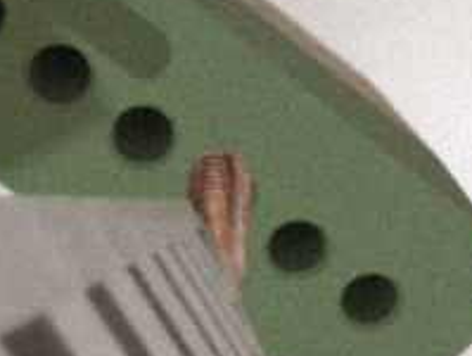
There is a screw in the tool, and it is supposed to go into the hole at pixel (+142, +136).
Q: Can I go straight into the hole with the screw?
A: No. Tilt the screw's rear end 7° right, pivoting on its leading end. Move the screw 10.0 mm left and 2.5 mm away from the camera. Then push it straight in.
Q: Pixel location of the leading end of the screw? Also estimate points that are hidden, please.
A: x=219, y=176
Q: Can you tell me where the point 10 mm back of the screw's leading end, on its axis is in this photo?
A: x=214, y=208
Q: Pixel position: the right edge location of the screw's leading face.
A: x=249, y=175
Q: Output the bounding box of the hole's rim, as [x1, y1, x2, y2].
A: [111, 106, 173, 165]
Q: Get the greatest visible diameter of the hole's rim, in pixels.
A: 62
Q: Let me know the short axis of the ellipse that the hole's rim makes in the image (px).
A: 58
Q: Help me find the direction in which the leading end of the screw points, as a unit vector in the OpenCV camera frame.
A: [0.13, -0.39, 0.91]
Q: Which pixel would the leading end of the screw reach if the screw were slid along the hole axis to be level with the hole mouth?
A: x=207, y=114
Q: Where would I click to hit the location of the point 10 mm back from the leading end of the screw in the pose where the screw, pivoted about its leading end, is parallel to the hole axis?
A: x=224, y=208
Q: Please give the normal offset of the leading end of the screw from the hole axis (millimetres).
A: 10.3
